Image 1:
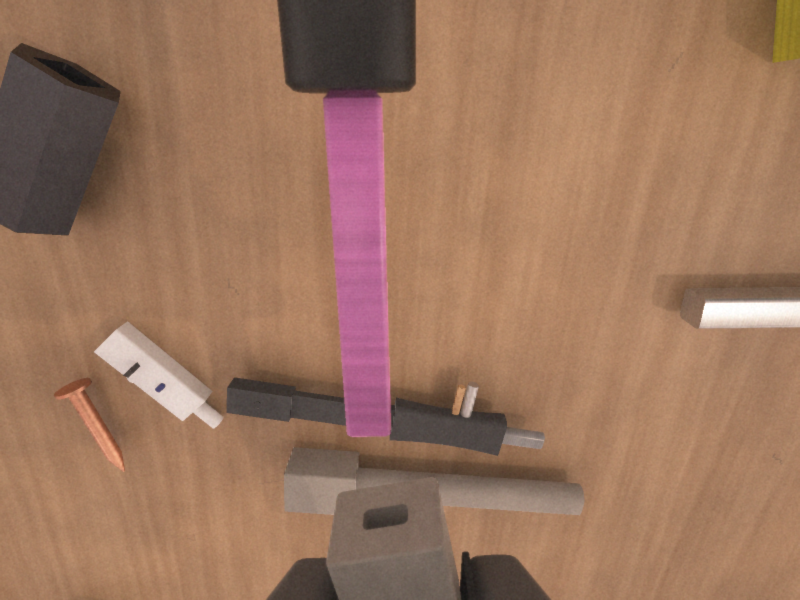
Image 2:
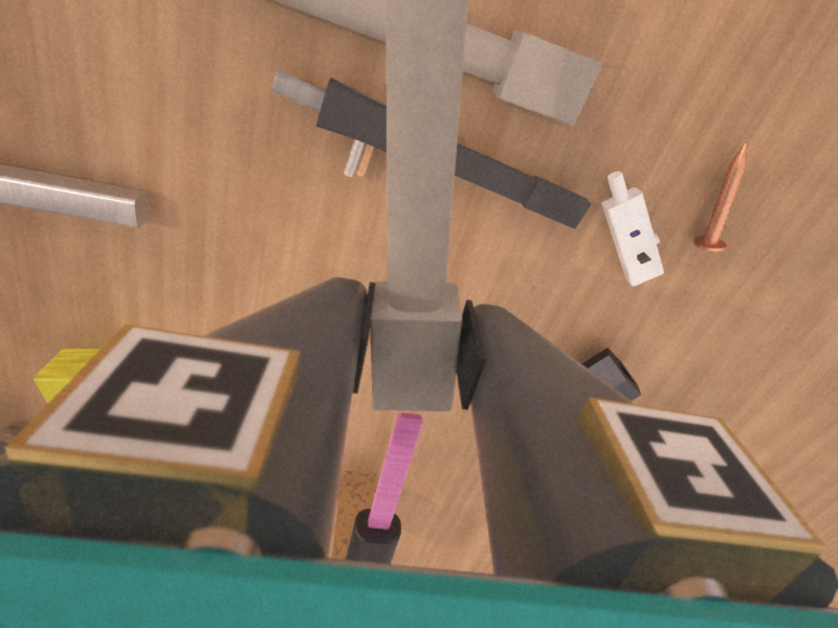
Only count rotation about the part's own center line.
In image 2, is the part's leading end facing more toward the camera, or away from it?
Away
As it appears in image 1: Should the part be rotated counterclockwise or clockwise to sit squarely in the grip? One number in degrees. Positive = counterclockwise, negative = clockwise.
0
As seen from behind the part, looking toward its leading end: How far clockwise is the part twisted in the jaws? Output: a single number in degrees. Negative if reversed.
0
